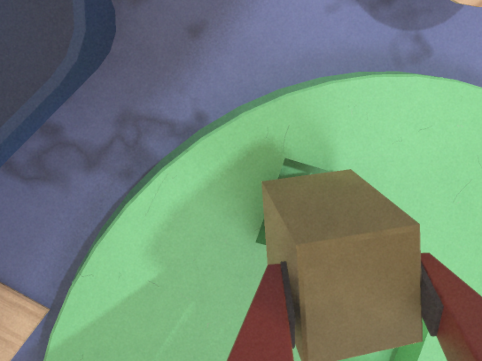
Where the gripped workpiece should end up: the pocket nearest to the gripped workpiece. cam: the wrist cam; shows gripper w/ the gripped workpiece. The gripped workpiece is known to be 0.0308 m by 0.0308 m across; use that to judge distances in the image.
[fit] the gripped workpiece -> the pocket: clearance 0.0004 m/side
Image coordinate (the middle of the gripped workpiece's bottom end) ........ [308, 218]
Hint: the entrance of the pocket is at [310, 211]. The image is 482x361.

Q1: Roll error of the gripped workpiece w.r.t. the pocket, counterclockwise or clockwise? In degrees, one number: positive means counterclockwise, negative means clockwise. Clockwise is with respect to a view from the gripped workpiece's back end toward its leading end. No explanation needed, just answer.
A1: 23

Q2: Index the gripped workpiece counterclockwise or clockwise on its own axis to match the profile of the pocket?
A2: clockwise

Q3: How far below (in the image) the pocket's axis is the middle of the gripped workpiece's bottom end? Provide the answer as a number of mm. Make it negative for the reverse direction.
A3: -1

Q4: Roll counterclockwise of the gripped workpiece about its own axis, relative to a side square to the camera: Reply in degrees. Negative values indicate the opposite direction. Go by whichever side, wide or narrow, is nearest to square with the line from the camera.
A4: -30

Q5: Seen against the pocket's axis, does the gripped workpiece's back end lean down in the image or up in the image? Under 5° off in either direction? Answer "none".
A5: none

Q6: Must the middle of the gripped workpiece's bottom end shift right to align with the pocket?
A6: yes

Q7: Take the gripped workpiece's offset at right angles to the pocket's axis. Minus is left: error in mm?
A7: -3 mm
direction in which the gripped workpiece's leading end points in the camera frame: [-0.19, -0.10, 0.98]
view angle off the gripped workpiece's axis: 30°
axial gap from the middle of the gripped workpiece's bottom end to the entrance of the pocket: 7 mm
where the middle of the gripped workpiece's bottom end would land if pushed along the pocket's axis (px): [302, 209]
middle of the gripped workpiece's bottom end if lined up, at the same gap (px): [317, 220]
